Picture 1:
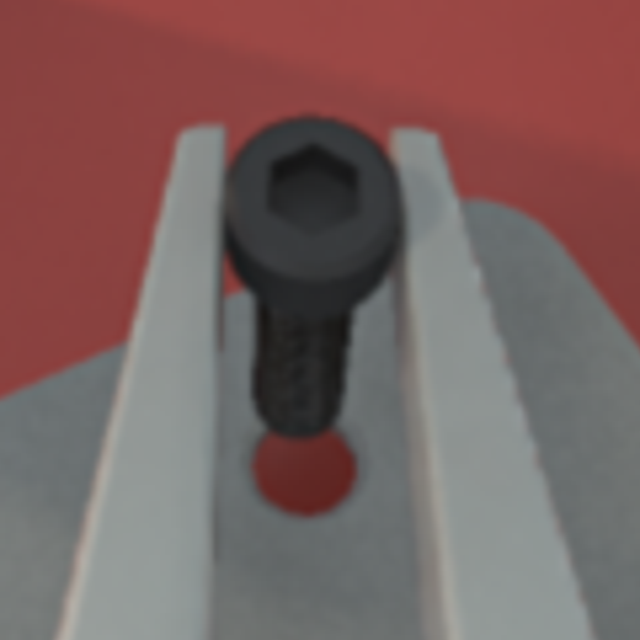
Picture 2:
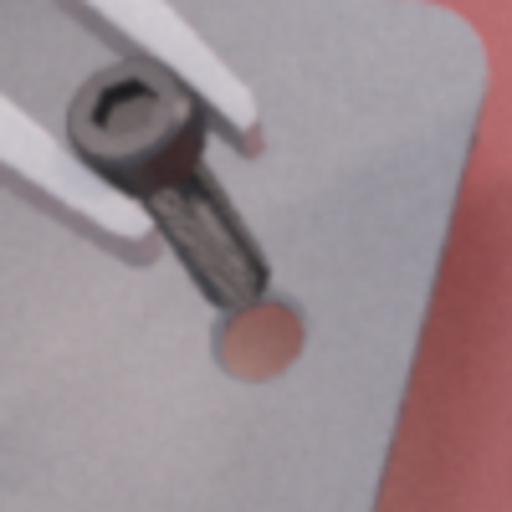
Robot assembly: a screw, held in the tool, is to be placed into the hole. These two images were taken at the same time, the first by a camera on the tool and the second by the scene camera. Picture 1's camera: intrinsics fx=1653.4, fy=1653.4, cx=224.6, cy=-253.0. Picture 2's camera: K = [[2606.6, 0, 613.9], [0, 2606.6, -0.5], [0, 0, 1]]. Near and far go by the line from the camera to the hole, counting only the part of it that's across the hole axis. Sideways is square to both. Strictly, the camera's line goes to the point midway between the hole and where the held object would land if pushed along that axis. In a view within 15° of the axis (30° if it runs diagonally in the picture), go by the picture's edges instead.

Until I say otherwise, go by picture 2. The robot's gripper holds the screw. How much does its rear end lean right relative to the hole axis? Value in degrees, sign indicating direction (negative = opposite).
-3
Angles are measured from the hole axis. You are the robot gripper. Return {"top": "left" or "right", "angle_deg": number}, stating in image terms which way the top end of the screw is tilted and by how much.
{"top": "left", "angle_deg": 3}
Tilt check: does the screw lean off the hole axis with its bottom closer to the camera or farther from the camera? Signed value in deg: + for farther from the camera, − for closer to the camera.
-7
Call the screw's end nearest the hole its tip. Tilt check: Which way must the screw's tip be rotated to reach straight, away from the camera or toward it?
The tip must be rotated 7° away from the camera.
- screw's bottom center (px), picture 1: (297,395)
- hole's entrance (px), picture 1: (305,458)
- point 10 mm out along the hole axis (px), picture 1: (309,379)
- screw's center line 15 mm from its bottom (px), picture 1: (305,289)
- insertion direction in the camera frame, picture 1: [0.00, 0.77, 0.64]
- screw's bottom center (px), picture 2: (236,279)
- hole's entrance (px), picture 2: (259,335)
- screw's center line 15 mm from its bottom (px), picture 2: (176,187)
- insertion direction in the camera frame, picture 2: [0.09, 0.50, 0.86]
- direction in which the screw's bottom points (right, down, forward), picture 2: [0.19, 0.55, 0.81]
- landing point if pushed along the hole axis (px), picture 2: (260,324)
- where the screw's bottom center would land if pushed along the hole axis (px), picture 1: (293,467)
